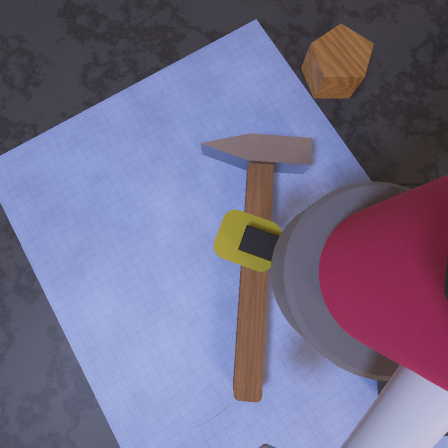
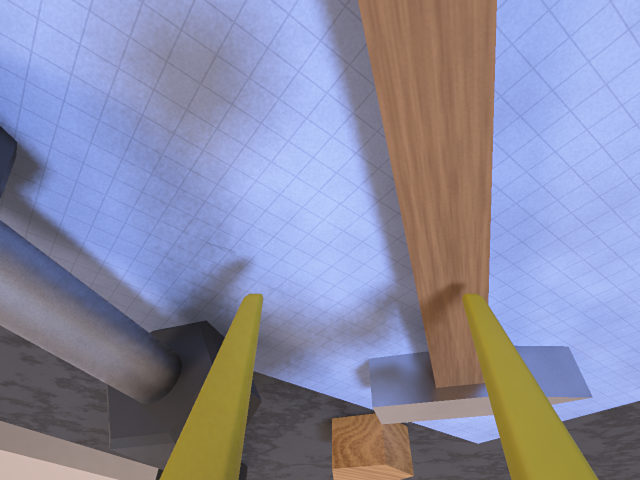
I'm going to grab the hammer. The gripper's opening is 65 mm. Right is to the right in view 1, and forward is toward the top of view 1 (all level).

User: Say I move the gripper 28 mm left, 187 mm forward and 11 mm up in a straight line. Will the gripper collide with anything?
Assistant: No
